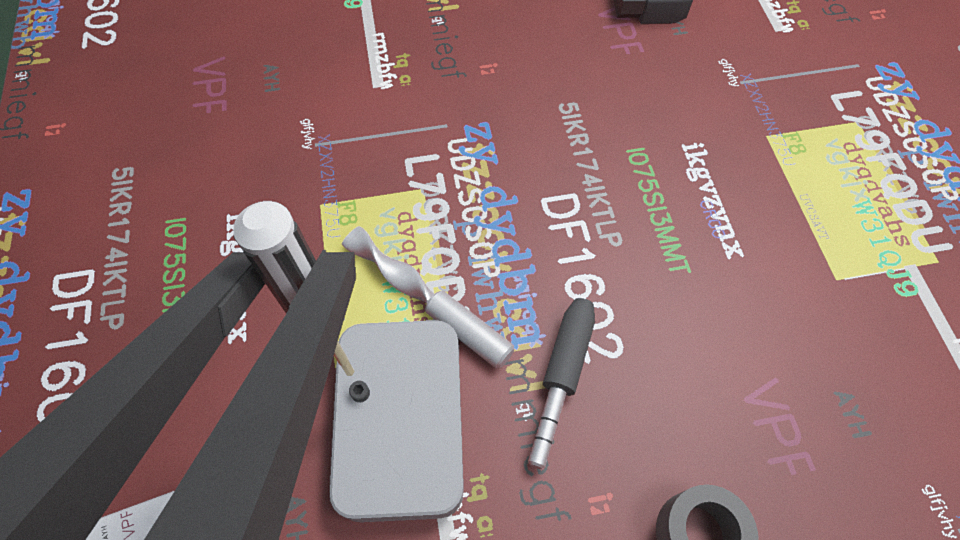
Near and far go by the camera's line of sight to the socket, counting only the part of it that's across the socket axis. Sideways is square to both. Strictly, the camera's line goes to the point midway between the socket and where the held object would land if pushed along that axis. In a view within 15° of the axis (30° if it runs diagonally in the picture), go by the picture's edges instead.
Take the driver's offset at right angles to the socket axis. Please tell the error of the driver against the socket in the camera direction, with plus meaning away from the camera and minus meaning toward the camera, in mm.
+1.0 mm
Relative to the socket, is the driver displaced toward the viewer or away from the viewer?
Away from the viewer
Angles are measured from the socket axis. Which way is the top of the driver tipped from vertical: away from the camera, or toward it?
away
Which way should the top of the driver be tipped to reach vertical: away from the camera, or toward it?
toward
